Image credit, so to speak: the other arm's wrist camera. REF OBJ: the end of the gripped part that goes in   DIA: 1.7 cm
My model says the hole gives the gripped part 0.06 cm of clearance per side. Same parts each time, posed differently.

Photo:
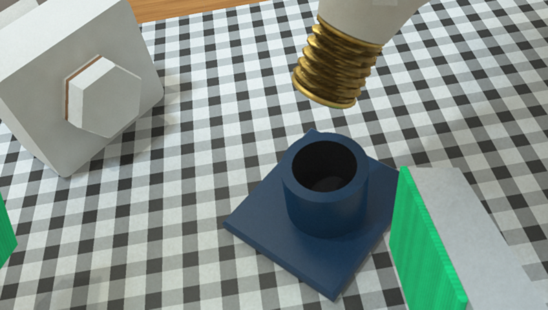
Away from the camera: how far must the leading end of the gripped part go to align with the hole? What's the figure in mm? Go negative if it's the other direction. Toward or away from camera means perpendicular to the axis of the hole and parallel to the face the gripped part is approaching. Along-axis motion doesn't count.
-2
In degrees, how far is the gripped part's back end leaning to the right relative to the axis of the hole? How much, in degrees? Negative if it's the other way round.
+26

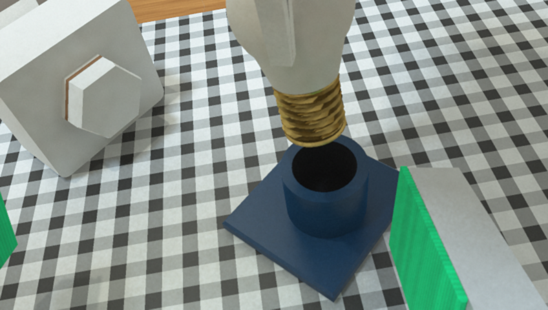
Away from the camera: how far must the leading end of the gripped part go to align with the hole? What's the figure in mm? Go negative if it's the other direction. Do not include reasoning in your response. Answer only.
-3
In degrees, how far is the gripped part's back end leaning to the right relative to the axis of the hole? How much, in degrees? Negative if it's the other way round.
-6

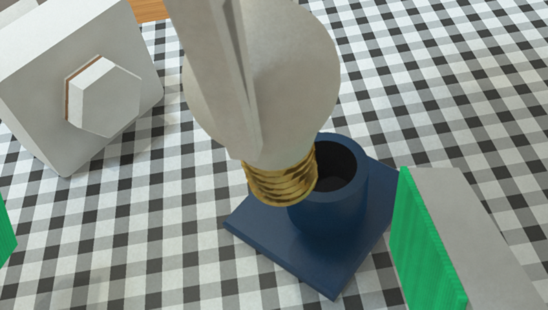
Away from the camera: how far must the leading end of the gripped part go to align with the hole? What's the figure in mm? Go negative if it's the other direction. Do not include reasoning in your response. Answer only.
+14
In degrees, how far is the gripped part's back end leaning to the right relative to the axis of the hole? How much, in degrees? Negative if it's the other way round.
-1

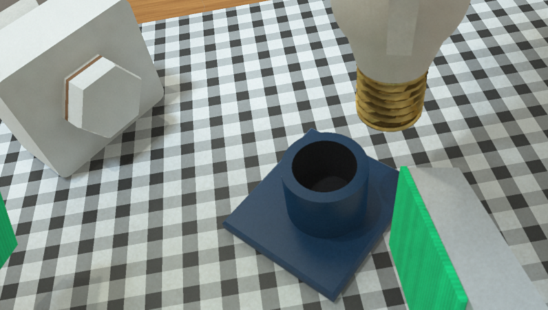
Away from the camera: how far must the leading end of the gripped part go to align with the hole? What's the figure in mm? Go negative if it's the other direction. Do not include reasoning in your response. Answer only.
-7
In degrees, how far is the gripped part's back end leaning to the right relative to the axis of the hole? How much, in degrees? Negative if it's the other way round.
0

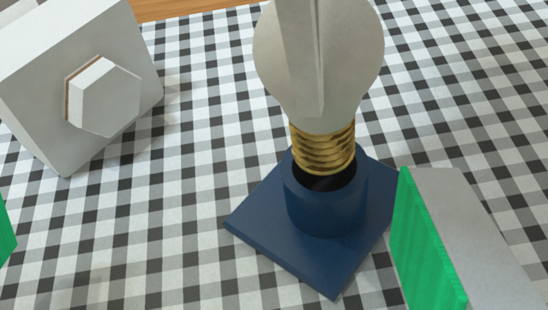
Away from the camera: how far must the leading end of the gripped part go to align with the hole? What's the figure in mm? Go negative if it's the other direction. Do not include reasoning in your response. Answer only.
0
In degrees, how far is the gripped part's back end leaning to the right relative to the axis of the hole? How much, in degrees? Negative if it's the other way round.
0

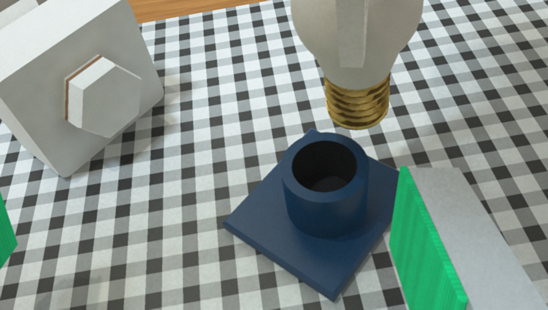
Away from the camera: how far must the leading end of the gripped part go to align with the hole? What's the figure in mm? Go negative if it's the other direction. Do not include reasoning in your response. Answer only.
-11
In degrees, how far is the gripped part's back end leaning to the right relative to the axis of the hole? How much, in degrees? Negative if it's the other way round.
-2

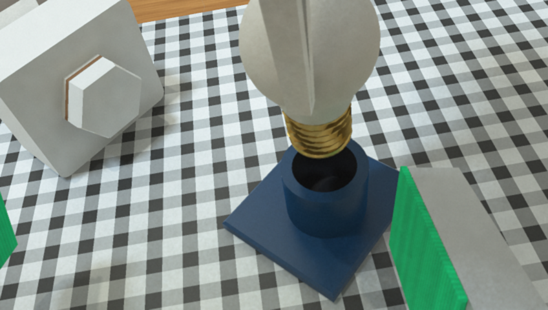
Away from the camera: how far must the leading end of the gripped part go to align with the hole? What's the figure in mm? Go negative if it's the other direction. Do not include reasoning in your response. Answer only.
-2
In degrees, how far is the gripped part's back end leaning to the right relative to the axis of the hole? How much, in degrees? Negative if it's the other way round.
-2
